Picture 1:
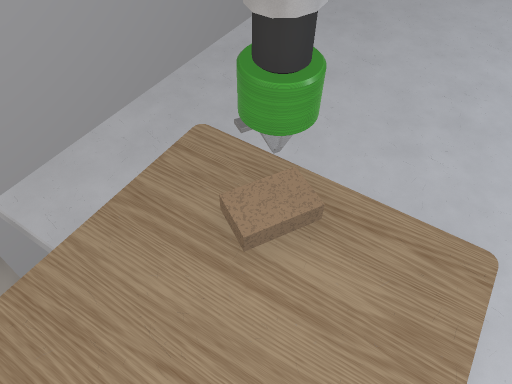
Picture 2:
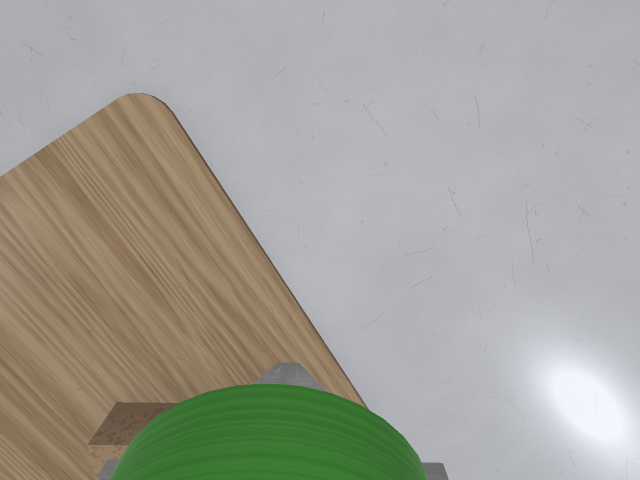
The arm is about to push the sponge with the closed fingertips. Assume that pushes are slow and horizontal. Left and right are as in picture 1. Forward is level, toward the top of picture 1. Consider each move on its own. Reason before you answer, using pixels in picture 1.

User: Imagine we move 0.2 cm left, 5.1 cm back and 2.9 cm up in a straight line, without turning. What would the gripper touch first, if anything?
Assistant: Path of the gripper's tip: (275, 150) to (276, 165)
Height above the table: 2.0 cm to 4.9 cm
Nothing is in the way.
Answer: Nothing

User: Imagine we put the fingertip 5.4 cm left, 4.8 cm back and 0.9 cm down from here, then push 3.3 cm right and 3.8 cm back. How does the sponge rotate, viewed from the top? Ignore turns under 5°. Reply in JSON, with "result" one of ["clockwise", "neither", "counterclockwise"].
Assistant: Center of mass: (271, 206)
Path: (226, 187) to (257, 215)
Looking along the push, its line passes 1.7 cm right of the center of mass.
Pushing on the right turns it counterclockwise.
Answer: {"result": "counterclockwise"}

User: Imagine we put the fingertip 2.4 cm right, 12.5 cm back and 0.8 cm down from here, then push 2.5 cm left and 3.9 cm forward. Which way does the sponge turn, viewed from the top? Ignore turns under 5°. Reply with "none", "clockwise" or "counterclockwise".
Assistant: Center of mass: (271, 206)
Path: (304, 248) to (277, 215)
The line of the push goes through the center of mass.
That leaves almost no lever to turn it.
Answer: none

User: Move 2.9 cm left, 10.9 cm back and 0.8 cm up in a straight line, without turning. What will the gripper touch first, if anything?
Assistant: Path of the gripper's tip: (275, 150) to (249, 224)
Height above the table: 2.0 cm to 2.8 cm
After 4.3 cm, a finger hits the sponge at (271, 175).
Answer: The sponge

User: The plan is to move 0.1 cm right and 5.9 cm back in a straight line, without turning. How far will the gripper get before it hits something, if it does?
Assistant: Path of the gripper's tip: (275, 150) to (278, 190)
Height above the table: 2.0 cm to 2.0 cm
After 3.6 cm, a finger hits the sponge at (283, 171).
Answer: About 3.6 cm
